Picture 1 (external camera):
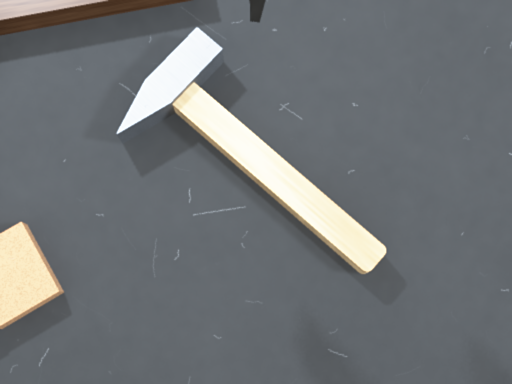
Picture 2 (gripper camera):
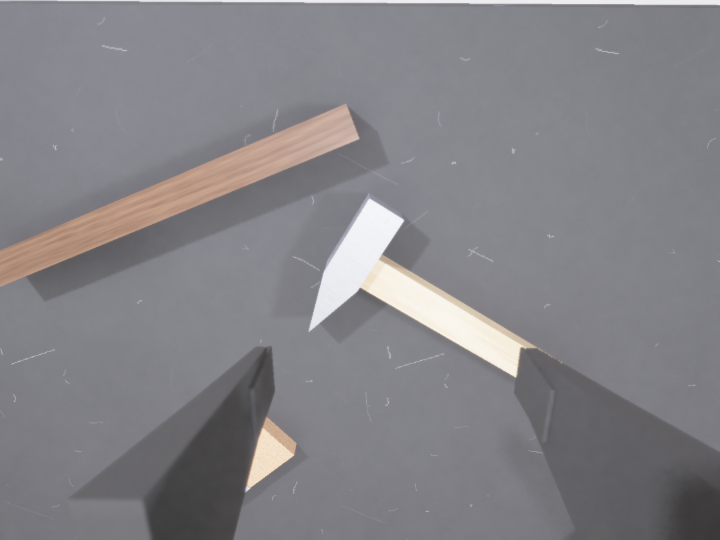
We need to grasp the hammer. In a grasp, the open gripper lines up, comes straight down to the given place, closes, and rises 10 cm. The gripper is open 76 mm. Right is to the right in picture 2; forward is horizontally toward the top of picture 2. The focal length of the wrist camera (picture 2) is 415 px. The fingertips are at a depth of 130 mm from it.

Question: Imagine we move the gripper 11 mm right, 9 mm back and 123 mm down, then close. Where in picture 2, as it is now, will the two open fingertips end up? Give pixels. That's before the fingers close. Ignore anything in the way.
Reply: [334, 271] and [460, 272]

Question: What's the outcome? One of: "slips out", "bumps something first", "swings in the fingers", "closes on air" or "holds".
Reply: bumps something first

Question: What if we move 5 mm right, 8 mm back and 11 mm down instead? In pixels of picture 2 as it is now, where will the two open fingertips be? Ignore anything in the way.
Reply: [297, 371] and [518, 372]

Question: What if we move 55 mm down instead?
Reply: [299, 300] and [472, 301]
